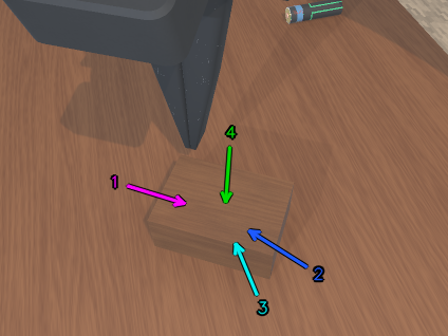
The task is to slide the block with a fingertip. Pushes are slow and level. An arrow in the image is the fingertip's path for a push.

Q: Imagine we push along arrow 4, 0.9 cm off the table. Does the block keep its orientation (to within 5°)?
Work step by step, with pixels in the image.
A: The push goes from (229, 147) to (225, 201).
In the image, it goes mostly down.
The center of mass is at (223, 214). Projected to the push's height, it's at (223, 219).
The push's line passes through the center of mass.
Pushing down, through the center of mass, slides it with almost no turn.
Answer: Yes
